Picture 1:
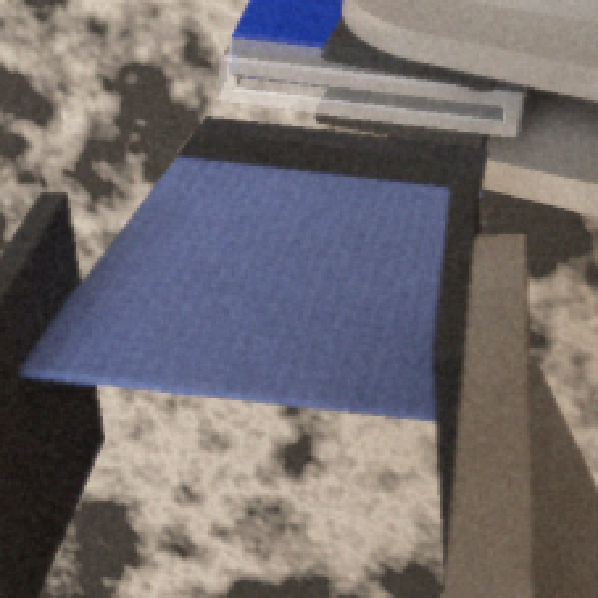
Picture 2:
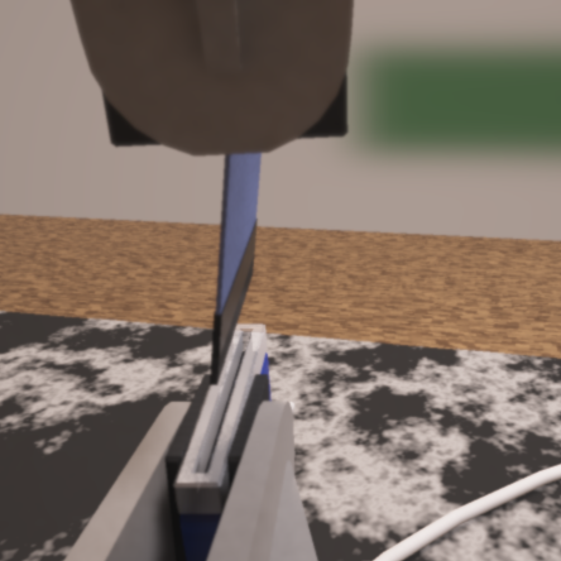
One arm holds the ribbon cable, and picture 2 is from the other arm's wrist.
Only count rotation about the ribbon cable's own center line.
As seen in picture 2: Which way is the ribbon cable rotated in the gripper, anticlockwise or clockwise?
Clockwise
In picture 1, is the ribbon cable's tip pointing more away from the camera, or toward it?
Away
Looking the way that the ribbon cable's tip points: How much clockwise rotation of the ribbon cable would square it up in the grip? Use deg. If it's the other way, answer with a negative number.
-8
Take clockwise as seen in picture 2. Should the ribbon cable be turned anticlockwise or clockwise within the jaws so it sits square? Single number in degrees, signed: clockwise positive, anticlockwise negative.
-8
